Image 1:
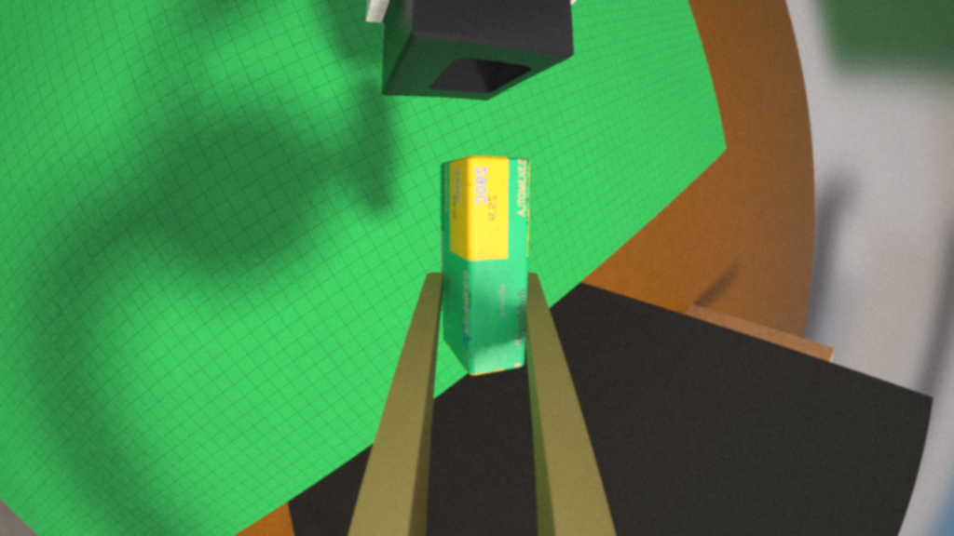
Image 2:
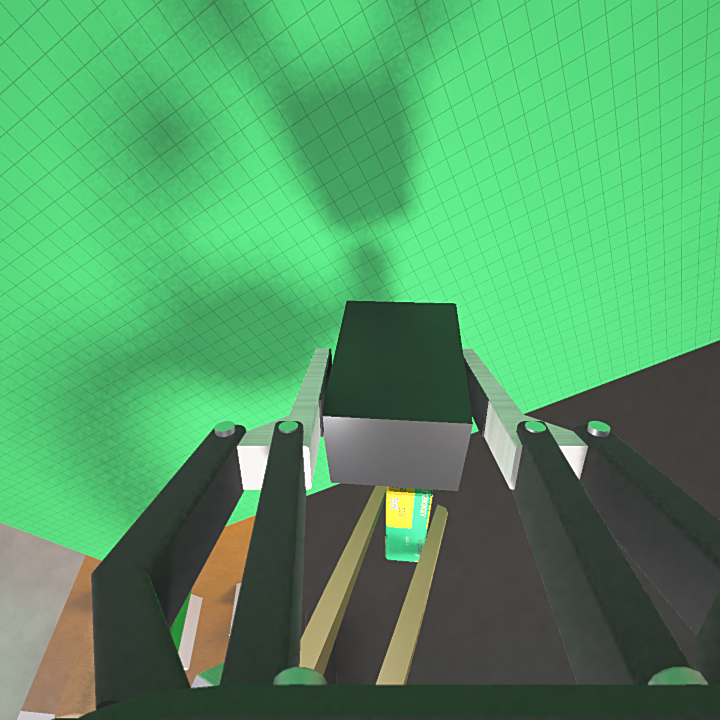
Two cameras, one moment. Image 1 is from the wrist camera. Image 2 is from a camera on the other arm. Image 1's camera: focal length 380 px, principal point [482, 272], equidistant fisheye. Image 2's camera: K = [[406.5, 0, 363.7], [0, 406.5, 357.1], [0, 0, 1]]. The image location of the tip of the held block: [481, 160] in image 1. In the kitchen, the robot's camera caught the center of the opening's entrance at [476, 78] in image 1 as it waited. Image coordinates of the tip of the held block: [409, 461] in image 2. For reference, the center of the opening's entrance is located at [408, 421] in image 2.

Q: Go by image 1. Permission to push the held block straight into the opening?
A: Yes. It's lined up and straight, so slide it straight in.

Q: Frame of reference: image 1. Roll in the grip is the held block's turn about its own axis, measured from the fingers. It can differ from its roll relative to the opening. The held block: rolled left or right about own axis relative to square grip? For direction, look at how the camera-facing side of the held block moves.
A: Right
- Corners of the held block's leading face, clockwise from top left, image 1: [441, 162], [470, 155], [528, 158], [488, 163]
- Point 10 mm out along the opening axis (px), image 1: [476, 107]
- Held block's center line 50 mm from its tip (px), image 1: [480, 310]
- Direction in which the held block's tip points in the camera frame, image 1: [0.00, -0.98, -0.22]
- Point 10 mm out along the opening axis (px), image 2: [407, 436]
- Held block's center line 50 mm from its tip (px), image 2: [405, 517]
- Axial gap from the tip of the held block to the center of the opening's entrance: 27.3 mm
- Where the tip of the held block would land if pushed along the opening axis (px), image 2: [412, 421]
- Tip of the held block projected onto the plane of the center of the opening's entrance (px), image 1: [481, 78]

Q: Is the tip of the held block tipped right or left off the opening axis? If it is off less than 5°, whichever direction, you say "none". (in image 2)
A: none
